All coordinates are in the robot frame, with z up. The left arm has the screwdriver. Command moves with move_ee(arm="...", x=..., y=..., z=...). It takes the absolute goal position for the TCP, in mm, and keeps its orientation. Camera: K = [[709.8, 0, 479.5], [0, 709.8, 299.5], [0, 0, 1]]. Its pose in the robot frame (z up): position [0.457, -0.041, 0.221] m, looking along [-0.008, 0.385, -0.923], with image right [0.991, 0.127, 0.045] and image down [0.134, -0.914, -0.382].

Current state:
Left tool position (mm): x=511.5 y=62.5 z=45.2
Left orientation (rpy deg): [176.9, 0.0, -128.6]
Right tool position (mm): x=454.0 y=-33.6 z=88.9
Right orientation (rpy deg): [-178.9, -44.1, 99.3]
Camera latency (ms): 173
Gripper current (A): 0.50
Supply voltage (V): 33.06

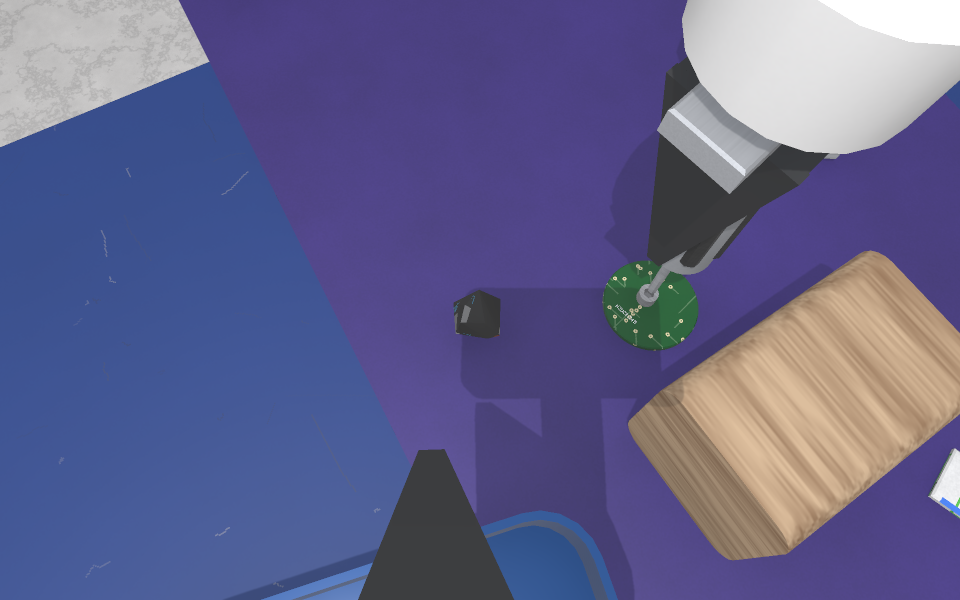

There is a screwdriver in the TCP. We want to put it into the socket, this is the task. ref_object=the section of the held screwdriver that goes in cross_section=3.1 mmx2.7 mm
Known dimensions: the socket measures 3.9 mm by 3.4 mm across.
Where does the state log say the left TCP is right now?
x=511.5 y=62.5 z=45.2
